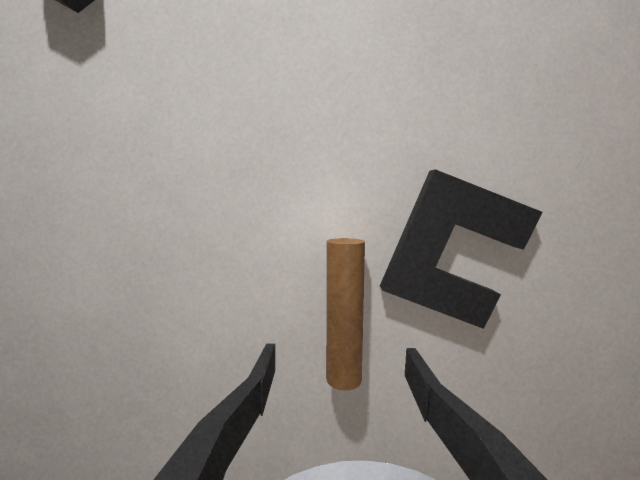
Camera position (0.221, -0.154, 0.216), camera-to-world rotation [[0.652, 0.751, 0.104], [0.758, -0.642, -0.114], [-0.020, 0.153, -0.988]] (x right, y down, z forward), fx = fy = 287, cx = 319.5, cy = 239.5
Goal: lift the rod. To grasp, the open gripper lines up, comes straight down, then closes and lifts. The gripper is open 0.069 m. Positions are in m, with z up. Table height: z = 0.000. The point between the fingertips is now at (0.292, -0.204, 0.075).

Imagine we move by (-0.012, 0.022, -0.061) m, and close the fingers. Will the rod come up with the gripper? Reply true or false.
true

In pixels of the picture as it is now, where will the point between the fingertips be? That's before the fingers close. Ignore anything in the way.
(348, 282)

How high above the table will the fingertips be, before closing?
0.014 m
